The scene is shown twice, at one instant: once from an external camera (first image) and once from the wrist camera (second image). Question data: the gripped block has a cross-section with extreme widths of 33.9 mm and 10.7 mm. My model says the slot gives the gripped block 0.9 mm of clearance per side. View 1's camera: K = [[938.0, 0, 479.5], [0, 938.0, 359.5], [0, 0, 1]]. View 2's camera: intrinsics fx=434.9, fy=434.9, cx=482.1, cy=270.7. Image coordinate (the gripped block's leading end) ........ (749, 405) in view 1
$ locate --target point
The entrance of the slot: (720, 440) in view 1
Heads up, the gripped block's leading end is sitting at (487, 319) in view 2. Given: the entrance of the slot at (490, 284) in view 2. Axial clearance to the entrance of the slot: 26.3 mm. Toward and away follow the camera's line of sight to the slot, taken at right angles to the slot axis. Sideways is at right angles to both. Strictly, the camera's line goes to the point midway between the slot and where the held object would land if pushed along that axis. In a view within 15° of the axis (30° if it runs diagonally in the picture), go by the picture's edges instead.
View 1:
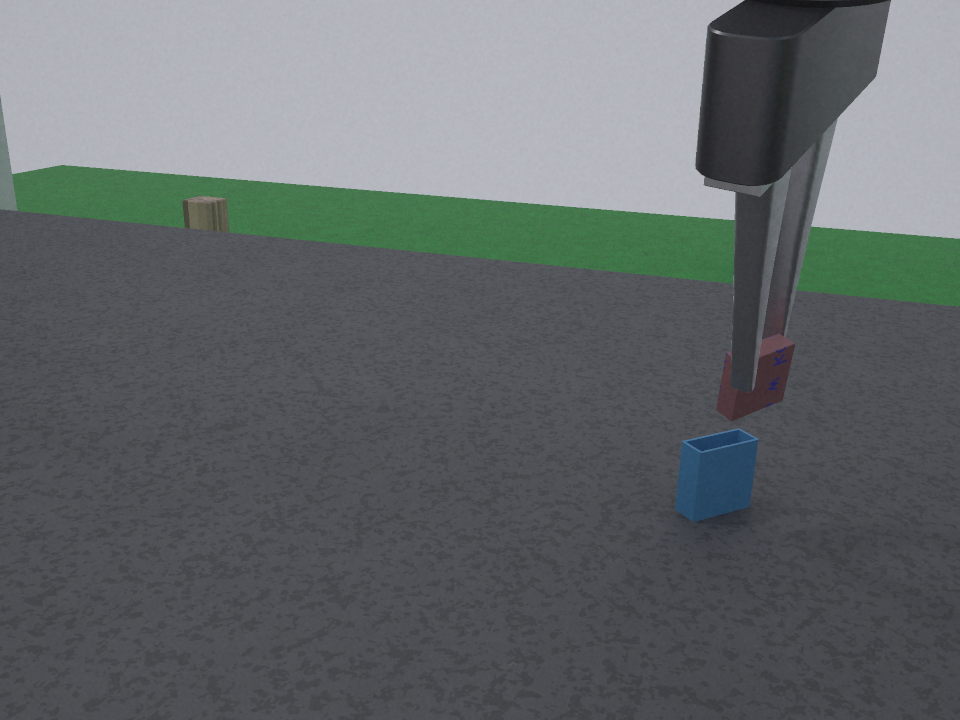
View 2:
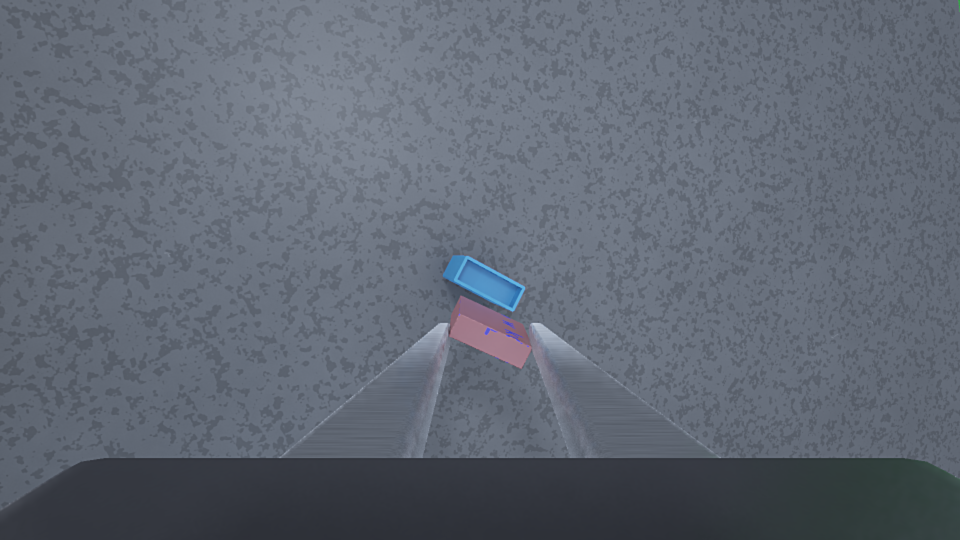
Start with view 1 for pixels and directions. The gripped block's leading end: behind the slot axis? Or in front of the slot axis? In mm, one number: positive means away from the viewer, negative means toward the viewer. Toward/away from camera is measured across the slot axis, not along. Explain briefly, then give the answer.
View 1: leading end at (749, 405), slot at (720, 440)
View 2: leading end at (487, 319), slot at (490, 284)
Let g be the gap along the axis, d the offset away from view 1's camera, and s the offset to the right in view 1
s ≈ 11.9 mm
In view 1 it looks 18.8 mm out along the axis: 0.91 g + 0.4 d - 0.01 s = 18.8
In view 2 it looks 3.1 mm out along the axis: 0.27 g + 0.8 d + 0.53 s = 3.1
Solving: g = 26.5 mm, d = -12.9 mm
So: -12.9
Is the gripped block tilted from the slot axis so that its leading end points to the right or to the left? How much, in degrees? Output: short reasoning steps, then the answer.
Leading end at (749, 405)
30 mm back along its center line: (759, 354)
If it were straight, that would be at (756, 348)
The difference has a component of 3.5 px to the right
At about 2.18 px/mm, that's 3.5 / 2.18 = 1.6 mm
Its rear end leans asin(1.6 / 30) = 3° that way, so its leading end points to the left
So: Left, 3°
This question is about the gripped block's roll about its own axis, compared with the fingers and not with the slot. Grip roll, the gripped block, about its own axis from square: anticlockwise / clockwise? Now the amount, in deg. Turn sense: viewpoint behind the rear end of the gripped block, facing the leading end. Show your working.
Across its leading end, its midline runs from (741, 400) to (757, 411)
Square in the fingers, that would run from (739, 402) to (759, 409)
So it's rolled about 26° clockwise
So: Clockwise, 26°
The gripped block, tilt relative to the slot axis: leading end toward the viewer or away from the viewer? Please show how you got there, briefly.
Leading end at (749, 405)
30 mm back along its center line: (759, 354)
If it were straight, that would be at (756, 348)
The difference has a component of 4.7 px toward the viewer
At about 0.66 px/mm, that's 4.7 / 0.66 = 7.1 mm
Its rear end leans asin(7.1 / 30) = 14° that way, so its leading end points away from the viewer
So: Away
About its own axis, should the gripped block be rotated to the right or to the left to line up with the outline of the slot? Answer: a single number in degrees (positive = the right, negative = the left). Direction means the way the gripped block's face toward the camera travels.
-3
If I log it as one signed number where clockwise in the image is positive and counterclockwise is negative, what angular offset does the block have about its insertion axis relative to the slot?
-3°
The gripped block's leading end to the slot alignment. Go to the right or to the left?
Left
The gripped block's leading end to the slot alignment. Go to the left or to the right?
Left
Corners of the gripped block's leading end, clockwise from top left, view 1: (715, 410), (766, 389), (782, 400), (731, 422)
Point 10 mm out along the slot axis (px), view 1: (722, 422)
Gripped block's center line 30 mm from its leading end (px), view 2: (490, 338)
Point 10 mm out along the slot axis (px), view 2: (495, 285)
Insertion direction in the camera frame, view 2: [-0.25, -0.04, 0.97]
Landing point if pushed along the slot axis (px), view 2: (474, 311)
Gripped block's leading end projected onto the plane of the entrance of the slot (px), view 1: (743, 453)
